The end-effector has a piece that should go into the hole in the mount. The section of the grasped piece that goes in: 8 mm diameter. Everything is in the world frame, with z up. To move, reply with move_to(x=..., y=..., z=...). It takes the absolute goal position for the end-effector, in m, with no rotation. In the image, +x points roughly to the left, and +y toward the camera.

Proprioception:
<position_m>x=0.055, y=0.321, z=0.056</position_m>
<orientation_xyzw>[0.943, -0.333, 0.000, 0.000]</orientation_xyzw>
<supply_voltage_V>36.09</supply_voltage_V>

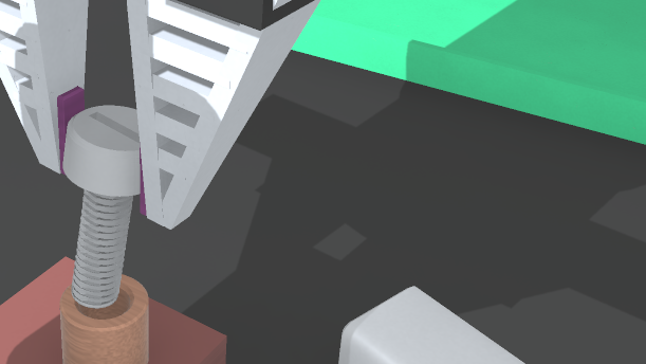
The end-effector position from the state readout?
x=0.055, y=0.321, z=0.056
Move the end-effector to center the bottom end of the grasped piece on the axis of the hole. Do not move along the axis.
move_to(x=0.053, y=0.322, z=0.056)
